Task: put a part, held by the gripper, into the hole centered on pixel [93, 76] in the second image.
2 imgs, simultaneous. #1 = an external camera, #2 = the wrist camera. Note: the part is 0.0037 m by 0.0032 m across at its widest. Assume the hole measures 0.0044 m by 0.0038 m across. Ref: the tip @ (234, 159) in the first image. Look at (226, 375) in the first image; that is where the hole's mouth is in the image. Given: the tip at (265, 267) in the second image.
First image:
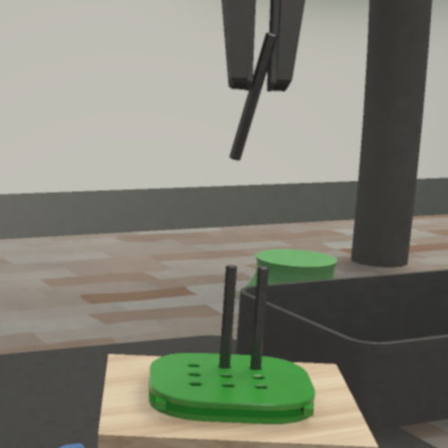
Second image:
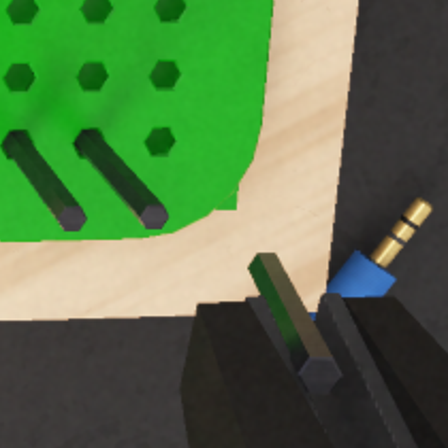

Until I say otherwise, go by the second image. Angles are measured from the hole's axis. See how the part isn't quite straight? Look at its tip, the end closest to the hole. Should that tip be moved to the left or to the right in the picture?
Left
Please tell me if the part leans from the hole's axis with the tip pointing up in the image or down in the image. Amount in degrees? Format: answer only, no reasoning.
Down, 6 deg
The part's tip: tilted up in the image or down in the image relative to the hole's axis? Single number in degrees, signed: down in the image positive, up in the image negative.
6
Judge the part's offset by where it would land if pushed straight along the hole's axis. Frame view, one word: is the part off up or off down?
down
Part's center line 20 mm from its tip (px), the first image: (253, 94)
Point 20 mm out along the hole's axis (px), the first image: (230, 314)
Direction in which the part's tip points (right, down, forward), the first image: [-0.25, 0.89, 0.38]
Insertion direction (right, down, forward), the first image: [-0.04, 0.95, 0.30]
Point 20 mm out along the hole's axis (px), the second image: (131, 113)
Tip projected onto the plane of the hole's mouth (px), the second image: (104, 104)
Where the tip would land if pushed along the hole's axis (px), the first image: (220, 371)
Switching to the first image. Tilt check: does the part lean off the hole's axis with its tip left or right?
Left
